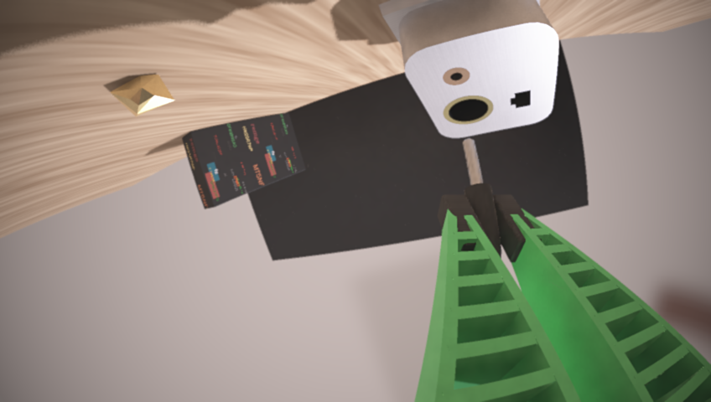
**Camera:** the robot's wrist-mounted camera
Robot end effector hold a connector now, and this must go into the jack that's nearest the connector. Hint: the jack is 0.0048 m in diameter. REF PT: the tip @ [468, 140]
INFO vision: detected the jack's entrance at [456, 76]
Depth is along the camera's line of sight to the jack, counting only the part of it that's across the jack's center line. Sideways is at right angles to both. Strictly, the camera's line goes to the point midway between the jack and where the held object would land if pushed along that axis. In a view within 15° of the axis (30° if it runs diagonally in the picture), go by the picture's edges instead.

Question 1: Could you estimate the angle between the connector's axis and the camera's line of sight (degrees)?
58 degrees

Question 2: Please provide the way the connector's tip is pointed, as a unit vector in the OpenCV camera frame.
[0.00, -0.93, 0.38]

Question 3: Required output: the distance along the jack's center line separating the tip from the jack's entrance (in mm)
25.7 mm

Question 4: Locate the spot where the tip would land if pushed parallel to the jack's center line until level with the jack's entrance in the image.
[455, 82]

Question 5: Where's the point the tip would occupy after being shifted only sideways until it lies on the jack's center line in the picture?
[469, 136]

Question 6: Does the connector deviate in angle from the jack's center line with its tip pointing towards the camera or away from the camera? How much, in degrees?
Away, 5 degrees

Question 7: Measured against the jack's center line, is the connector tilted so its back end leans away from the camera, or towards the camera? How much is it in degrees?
Towards, 5 degrees

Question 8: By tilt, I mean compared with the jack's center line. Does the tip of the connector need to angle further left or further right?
Further right

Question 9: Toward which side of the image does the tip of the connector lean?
Left

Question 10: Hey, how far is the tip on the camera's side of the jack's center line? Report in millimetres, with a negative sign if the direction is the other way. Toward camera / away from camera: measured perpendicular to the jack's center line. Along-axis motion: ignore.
-3.3
